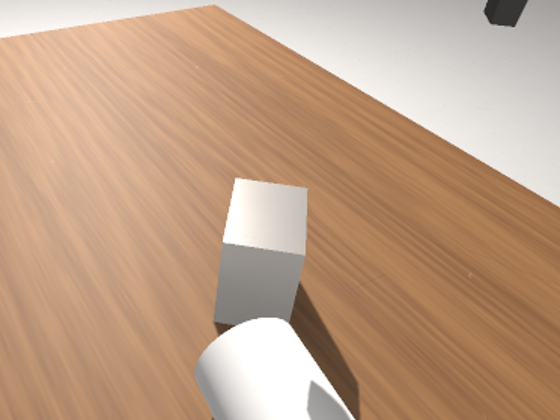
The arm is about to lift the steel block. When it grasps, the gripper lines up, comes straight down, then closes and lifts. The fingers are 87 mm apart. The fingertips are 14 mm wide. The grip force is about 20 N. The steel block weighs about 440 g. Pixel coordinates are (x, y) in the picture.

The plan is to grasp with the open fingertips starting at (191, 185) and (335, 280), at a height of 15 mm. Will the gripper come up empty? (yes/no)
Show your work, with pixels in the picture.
Way in: clear.
The fingers overlap it by 29 mm from their tips.
They meet a corner or a slope.
That's too steep for friction to hold.
Answer: yes
